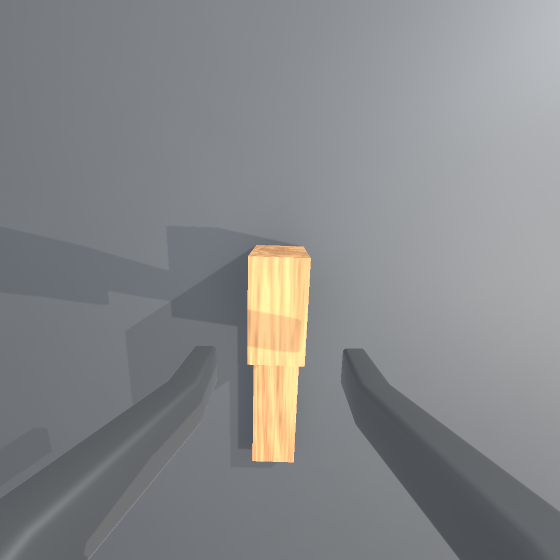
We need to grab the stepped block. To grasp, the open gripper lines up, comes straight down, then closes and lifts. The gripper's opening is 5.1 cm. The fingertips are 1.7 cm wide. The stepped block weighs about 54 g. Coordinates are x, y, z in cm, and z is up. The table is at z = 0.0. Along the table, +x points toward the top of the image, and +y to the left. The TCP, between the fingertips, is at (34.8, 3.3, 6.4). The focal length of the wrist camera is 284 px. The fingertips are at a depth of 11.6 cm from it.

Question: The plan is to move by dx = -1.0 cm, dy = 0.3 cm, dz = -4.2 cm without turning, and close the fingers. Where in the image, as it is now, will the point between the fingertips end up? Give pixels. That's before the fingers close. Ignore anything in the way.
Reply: (275, 342)

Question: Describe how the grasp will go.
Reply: It's held firmly, and lifts cleanly.

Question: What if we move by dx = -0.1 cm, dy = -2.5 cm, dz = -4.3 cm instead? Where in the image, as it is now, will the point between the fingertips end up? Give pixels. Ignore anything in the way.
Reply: (325, 327)
